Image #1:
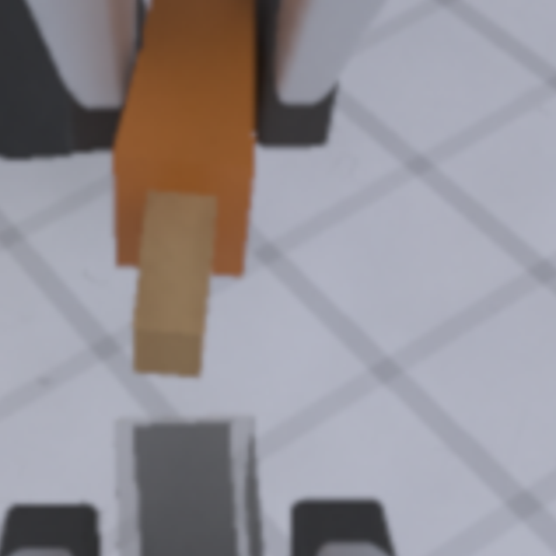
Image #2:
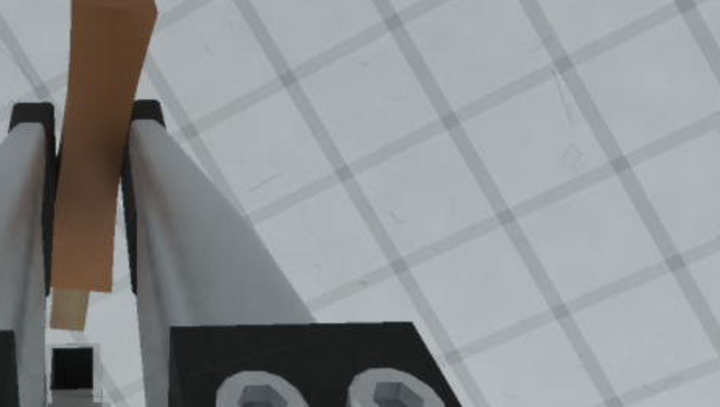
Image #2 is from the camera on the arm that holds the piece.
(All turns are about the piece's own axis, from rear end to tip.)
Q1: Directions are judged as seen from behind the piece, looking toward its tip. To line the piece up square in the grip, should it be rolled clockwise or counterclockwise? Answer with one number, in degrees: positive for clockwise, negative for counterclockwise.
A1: 0
